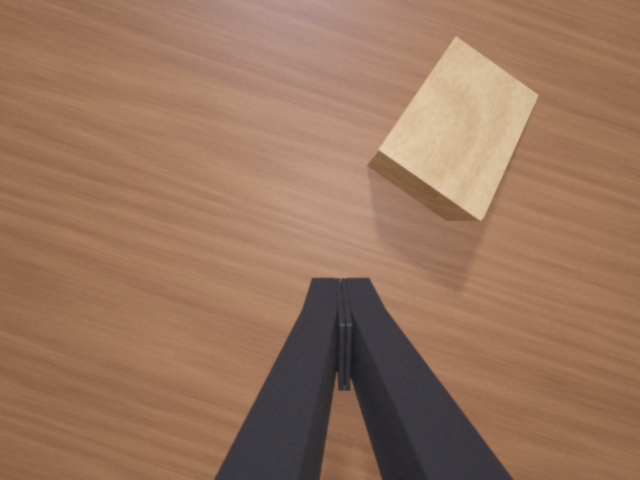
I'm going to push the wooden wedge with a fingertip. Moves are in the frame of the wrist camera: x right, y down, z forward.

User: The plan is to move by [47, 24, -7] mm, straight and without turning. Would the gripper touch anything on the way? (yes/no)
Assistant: no

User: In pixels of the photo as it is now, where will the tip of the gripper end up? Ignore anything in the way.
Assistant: [488, 385]

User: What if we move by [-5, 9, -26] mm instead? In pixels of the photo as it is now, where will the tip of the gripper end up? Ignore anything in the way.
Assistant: [328, 360]

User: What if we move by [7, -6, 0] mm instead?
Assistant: [360, 287]
